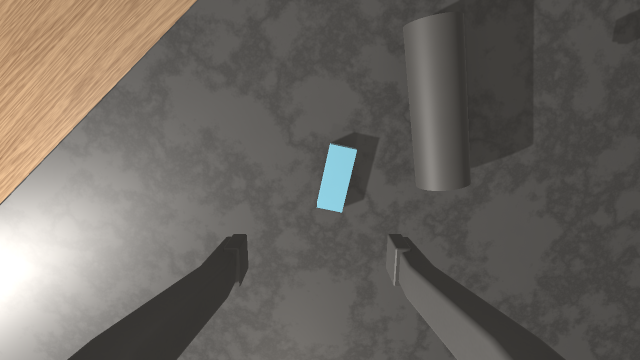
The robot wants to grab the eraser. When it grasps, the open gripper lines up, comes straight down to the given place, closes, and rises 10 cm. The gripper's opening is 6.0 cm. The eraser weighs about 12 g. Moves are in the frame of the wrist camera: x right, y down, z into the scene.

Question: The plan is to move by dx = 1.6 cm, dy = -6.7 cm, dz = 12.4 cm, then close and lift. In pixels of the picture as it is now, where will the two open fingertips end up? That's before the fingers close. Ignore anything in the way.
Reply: (301, 136) and (373, 136)

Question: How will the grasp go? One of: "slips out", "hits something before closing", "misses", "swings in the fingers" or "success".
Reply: slips out

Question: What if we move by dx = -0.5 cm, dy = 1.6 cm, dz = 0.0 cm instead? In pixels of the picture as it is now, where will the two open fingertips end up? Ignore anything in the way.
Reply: (237, 289) and (375, 289)

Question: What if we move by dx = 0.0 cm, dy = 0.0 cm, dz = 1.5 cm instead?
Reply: (255, 244) and (380, 244)
